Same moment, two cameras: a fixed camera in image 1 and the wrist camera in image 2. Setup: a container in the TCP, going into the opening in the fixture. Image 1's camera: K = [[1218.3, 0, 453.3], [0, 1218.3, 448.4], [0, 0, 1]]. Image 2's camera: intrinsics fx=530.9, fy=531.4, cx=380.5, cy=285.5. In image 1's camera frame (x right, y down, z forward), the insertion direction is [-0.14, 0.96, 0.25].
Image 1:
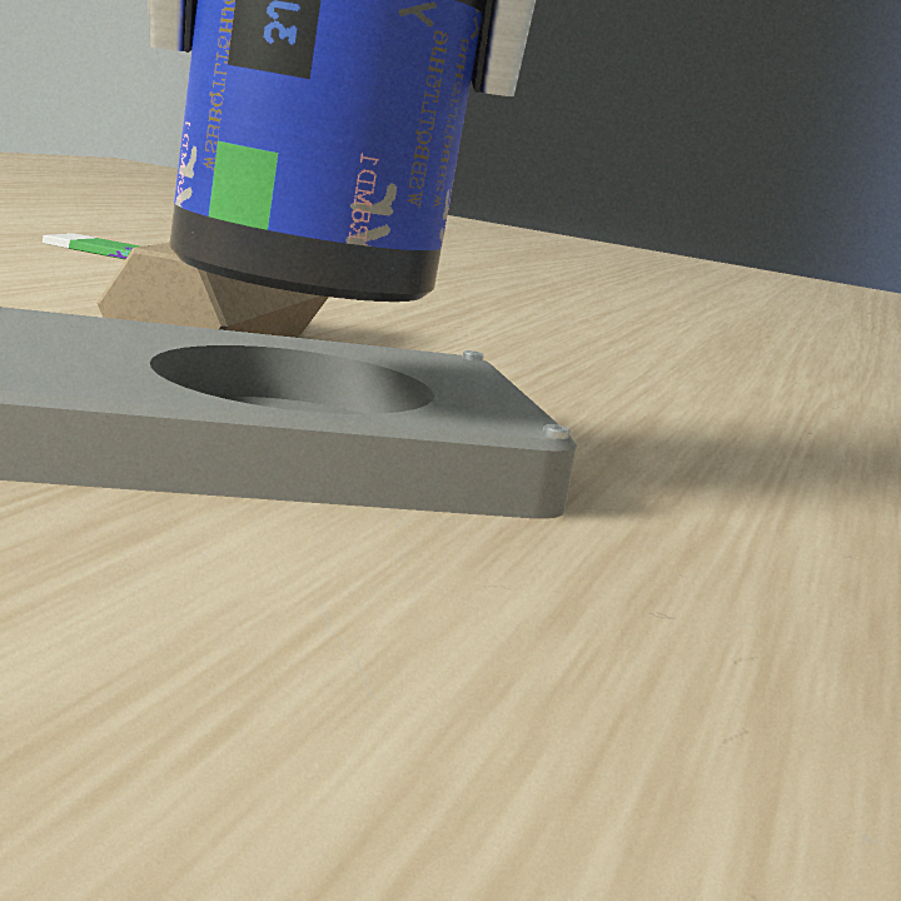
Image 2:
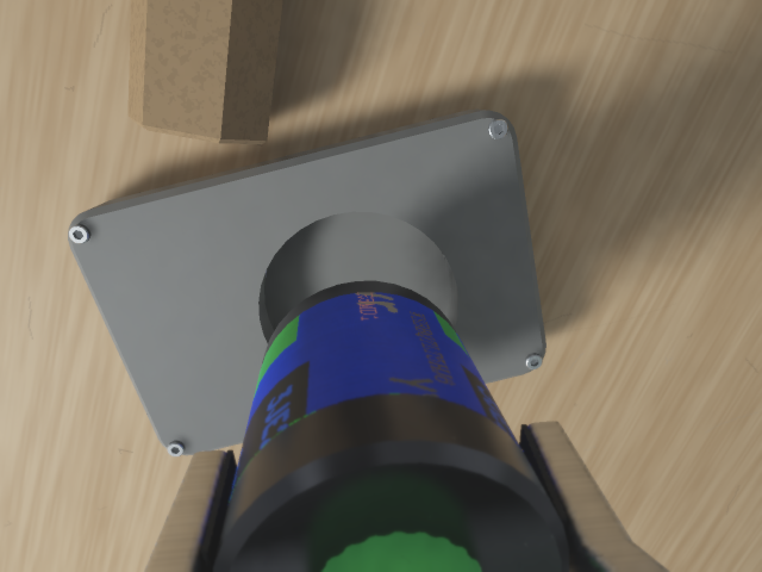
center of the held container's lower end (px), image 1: (302, 275)
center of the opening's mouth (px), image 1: (294, 376)
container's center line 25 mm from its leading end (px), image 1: (321, 148)
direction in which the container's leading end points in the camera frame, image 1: [-0.17, 0.95, 0.25]
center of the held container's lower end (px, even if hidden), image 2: (364, 372)
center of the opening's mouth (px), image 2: (359, 310)
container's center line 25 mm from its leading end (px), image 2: (372, 427)
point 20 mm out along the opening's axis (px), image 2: (362, 338)
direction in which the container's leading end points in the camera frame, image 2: [-0.10, -0.33, 0.94]
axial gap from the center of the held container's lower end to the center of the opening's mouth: 22.7 mm
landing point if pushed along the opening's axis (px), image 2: (361, 336)
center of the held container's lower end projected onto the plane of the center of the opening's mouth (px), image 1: (290, 385)

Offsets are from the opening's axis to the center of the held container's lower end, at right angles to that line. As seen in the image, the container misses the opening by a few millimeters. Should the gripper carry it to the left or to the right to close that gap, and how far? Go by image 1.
To the right, 0.7 mm

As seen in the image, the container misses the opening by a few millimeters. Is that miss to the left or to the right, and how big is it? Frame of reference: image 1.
To the left, 0.7 mm

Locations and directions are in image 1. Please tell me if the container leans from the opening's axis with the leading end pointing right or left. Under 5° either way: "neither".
neither

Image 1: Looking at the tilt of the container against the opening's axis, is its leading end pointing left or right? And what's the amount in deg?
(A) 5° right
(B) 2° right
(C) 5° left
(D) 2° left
D

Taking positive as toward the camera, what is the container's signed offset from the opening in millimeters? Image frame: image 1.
+8.6 mm

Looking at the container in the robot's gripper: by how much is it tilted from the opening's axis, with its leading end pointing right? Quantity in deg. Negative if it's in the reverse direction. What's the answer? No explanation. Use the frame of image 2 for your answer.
-2
